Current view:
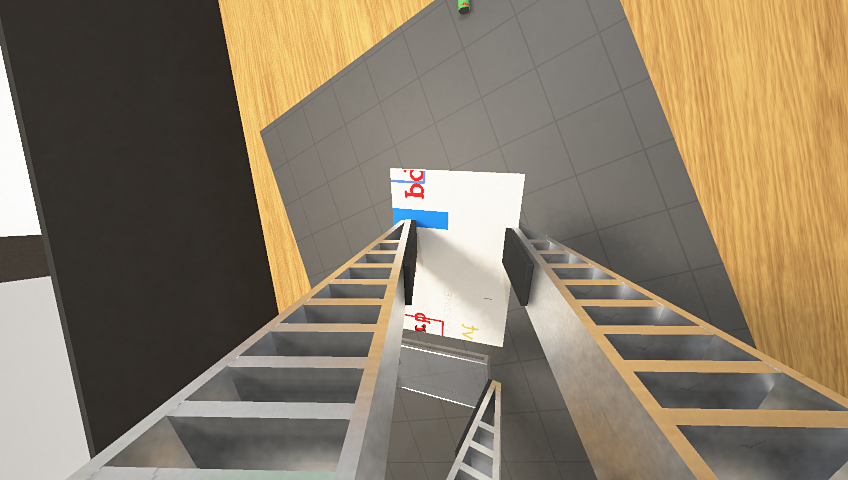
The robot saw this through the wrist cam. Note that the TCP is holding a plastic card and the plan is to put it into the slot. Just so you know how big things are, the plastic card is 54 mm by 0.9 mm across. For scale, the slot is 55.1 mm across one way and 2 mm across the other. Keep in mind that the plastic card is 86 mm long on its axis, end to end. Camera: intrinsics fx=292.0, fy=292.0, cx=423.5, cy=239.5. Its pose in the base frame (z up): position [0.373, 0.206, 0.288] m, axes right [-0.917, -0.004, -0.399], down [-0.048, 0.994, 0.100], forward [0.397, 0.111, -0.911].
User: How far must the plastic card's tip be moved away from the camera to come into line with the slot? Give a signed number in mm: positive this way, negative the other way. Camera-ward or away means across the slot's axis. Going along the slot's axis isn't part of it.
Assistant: +3
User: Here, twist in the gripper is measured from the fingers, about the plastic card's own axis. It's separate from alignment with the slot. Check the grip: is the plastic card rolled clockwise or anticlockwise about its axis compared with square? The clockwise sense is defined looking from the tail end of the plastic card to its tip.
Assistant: clockwise
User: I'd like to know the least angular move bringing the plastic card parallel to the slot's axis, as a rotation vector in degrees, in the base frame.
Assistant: [-2, 2, 6]
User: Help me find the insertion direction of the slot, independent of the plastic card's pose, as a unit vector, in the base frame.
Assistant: [0.00, 0.94, -0.34]
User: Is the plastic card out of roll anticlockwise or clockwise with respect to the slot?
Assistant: anticlockwise
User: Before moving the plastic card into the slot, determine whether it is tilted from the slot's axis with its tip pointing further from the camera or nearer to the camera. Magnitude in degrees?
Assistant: 0°
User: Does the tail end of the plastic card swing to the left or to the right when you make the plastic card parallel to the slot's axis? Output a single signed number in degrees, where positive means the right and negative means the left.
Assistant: -7
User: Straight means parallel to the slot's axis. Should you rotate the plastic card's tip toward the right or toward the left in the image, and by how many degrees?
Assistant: Toward the right, 7°
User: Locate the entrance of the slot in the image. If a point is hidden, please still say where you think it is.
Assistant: [433, 348]
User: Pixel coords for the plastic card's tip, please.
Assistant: [449, 336]
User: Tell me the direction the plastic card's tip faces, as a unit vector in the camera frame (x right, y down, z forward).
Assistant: [0.02, 0.91, 0.42]
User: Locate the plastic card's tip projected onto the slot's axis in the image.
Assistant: [431, 335]
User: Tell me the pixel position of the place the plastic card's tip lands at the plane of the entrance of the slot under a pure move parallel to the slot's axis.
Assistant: [450, 349]
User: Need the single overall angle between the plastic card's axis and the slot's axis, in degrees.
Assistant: 7°
